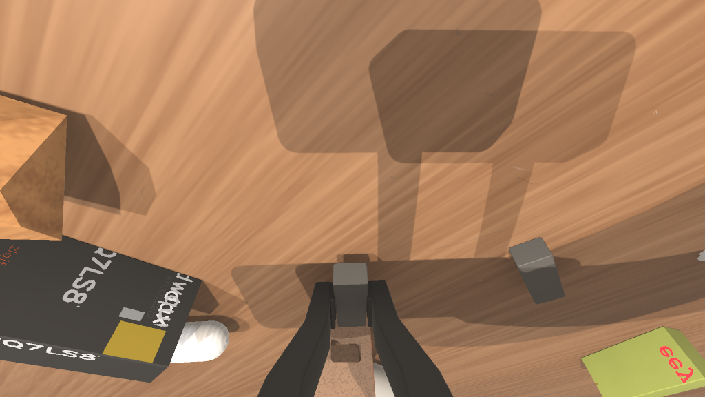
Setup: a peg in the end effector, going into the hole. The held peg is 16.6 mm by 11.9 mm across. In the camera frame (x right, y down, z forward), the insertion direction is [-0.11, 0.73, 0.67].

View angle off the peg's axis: 23°
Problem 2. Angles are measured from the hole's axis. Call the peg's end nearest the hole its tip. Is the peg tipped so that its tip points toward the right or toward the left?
Its tip points toward the right.
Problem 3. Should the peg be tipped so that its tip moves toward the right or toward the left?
Its tip should move toward the left.
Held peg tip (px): [351, 316]
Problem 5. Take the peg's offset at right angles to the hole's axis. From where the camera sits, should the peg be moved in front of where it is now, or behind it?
in front
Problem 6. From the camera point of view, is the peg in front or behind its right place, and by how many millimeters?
Behind, 10.0 mm
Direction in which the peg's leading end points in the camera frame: [0.01, 0.71, 0.71]
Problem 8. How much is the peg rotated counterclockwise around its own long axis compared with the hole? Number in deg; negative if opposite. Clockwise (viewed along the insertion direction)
0
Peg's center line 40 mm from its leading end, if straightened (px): [360, 280]
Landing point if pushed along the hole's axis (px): [347, 333]
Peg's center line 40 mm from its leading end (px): [350, 283]
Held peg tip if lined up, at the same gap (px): [349, 333]
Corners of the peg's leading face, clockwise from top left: [337, 307], [364, 306], [366, 326], [337, 327]
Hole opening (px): [345, 349]
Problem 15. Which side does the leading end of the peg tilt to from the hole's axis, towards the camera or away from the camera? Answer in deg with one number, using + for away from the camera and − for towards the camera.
4
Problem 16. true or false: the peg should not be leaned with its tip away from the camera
true
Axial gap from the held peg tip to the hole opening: 23.9 mm
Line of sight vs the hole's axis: 21°
